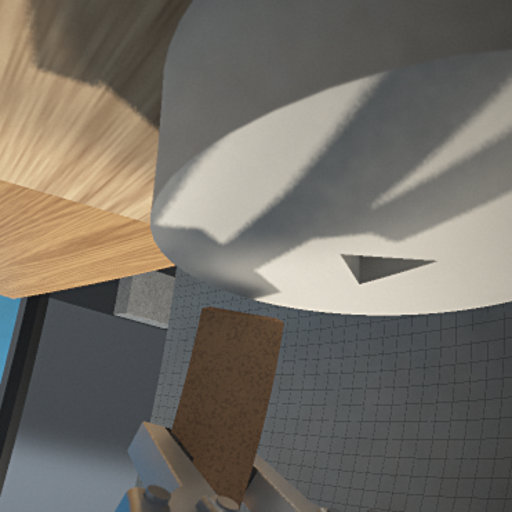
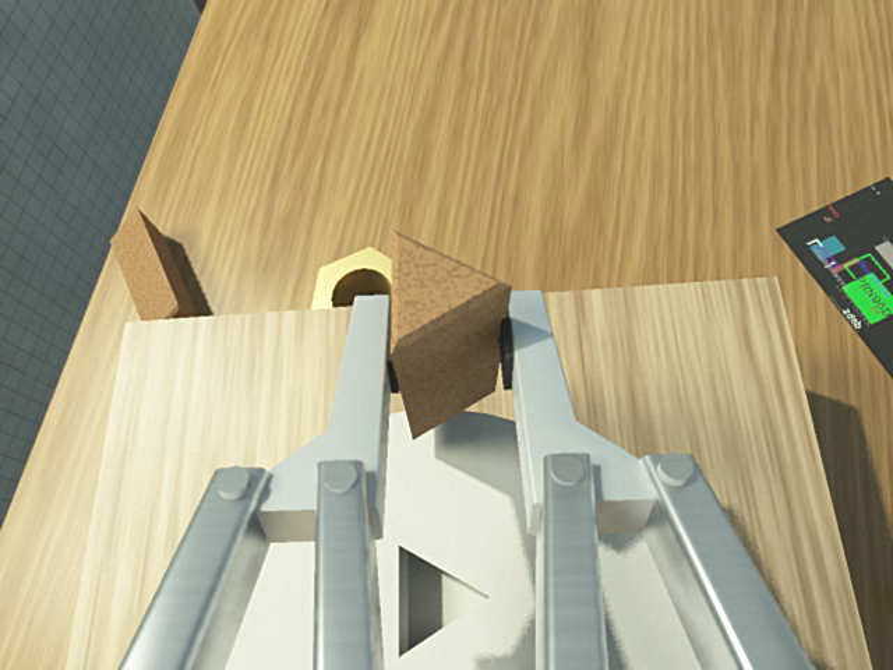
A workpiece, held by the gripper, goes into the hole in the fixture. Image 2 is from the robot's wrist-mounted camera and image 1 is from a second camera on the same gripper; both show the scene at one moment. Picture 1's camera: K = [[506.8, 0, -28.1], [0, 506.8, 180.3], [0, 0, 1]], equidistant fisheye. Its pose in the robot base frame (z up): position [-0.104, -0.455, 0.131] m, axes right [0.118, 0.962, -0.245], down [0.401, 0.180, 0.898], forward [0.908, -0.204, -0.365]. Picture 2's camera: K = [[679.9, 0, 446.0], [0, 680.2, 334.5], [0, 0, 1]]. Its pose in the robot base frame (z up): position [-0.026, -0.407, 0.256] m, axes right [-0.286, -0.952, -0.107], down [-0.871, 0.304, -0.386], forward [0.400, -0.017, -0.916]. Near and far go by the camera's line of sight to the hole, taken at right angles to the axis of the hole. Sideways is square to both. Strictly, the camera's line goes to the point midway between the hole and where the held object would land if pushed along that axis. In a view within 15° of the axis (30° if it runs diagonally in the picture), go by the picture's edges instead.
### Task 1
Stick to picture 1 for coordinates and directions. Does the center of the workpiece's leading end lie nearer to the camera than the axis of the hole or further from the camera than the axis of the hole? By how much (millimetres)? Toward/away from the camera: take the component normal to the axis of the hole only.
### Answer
further, 29.6 mm
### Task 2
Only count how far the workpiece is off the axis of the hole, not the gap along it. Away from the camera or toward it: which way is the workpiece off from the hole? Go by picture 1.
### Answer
away
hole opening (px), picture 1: [379, 267]
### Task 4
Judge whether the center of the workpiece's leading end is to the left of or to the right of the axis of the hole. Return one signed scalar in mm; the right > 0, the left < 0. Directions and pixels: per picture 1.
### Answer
-33.8
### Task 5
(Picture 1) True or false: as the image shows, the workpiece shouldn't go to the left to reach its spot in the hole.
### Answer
True
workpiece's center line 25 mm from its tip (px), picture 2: [437, 356]
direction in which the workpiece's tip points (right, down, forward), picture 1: [0.33, -0.87, 0.37]
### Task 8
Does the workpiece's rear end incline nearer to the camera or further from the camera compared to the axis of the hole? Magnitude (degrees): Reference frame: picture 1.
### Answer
nearer, 3.7 deg
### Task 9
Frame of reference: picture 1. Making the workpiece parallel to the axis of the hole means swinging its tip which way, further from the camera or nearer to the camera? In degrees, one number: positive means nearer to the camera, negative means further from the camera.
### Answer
3.7
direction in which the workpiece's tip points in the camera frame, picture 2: [0.02, 0.39, 0.92]
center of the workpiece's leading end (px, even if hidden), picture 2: [440, 394]
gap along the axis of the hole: 5.0 mm
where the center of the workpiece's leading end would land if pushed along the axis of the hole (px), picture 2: [442, 400]
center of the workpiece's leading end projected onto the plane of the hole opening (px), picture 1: [242, 299]
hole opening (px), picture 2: [428, 598]
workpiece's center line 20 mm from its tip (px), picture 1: [225, 390]
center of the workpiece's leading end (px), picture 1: [240, 317]
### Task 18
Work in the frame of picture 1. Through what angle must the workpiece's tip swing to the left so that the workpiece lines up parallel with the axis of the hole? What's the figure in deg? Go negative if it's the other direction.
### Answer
3.7
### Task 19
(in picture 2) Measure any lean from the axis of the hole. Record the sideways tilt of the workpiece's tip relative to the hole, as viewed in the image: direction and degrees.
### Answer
Left, 5.2°
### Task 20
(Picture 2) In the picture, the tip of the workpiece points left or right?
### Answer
left
